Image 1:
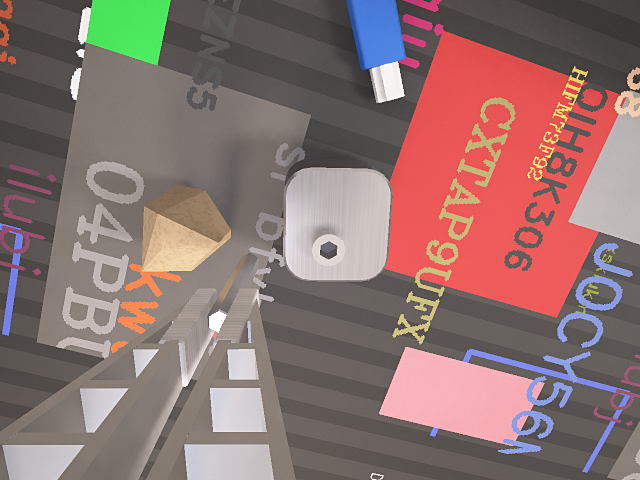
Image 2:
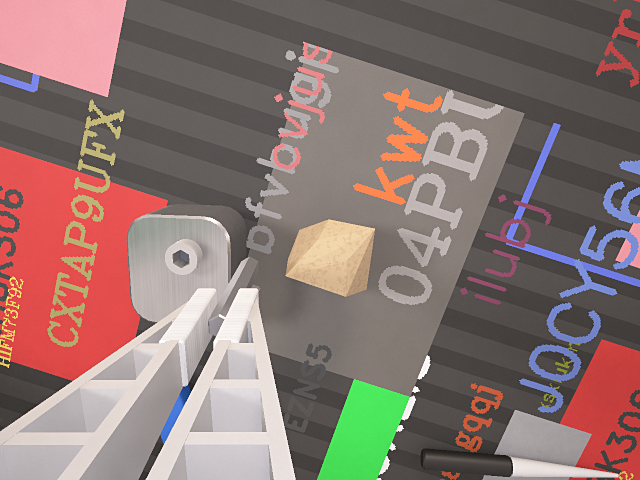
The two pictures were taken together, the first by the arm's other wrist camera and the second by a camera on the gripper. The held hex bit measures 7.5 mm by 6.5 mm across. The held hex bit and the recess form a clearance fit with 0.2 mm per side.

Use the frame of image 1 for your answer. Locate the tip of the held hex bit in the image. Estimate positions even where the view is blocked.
(250, 261)
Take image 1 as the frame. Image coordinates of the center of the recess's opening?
(328, 250)
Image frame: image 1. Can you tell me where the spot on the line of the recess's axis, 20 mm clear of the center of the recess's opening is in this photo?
(332, 266)
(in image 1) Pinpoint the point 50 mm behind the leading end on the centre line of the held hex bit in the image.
(224, 312)
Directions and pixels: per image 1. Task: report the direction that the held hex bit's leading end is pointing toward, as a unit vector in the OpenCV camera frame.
[0.01, -0.26, 0.97]
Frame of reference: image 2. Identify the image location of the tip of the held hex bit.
(250, 265)
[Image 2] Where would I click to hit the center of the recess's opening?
(181, 259)
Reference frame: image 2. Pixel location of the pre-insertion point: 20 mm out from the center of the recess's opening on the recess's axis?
(162, 272)
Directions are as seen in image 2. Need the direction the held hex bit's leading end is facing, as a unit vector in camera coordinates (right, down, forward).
[0.01, -0.26, 0.97]
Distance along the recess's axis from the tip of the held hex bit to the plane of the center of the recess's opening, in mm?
10.6 mm
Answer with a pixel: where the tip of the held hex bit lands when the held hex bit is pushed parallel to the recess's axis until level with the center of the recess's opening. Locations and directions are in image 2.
(255, 258)
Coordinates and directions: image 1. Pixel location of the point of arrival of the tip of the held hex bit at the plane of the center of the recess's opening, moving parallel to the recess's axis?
(252, 253)
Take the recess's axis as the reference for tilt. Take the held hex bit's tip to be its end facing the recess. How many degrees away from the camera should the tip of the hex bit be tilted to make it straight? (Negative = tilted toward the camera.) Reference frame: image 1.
-1.8°
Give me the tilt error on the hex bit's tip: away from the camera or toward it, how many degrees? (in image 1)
Away from the camera, 1.8°
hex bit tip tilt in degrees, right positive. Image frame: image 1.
3.3
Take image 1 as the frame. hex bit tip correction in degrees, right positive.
-3.3
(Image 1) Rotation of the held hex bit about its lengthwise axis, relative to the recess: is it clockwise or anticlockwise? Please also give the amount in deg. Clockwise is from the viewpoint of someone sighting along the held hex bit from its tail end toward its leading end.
anticlockwise, 1.9°
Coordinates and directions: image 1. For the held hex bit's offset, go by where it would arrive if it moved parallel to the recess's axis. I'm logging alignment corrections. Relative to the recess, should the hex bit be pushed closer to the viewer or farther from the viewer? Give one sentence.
It should be pushed closer to the viewer.
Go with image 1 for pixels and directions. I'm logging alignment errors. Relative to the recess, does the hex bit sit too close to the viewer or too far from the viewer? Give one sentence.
It sits too far from the viewer.
